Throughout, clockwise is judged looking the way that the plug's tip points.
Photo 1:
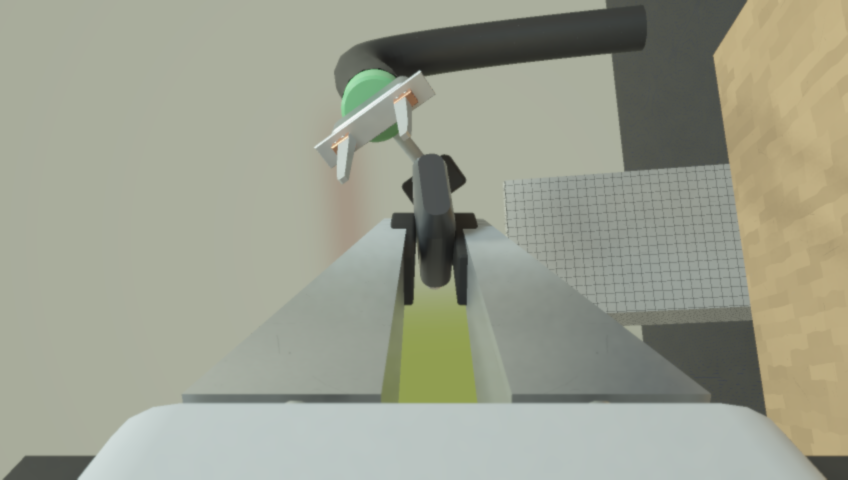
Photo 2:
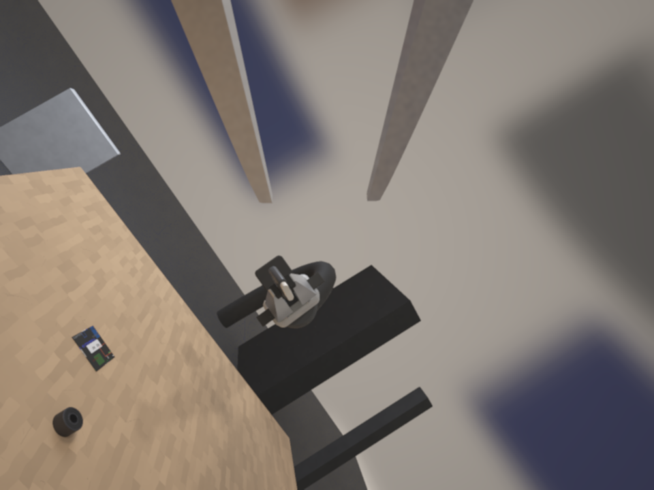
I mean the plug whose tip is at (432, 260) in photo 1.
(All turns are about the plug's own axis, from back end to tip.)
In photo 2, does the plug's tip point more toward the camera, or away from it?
Toward

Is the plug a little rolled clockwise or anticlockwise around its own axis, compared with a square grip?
Anticlockwise

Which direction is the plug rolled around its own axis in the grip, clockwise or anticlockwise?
Anticlockwise
